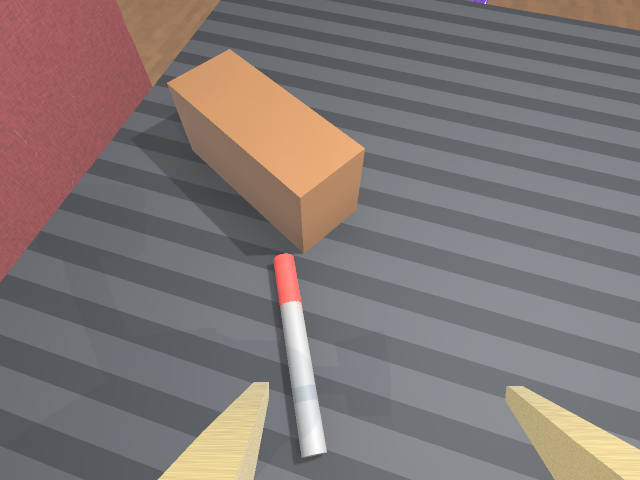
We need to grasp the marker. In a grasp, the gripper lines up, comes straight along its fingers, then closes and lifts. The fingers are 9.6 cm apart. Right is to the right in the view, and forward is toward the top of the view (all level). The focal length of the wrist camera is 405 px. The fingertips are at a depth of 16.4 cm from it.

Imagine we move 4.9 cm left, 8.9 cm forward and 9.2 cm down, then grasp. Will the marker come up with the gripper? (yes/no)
no

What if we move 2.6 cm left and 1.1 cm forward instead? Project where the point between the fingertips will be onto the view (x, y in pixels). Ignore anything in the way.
(324, 363)

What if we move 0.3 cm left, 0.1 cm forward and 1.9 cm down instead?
(374, 395)

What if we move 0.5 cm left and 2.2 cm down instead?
(368, 399)

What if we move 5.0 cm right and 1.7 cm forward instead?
(501, 348)
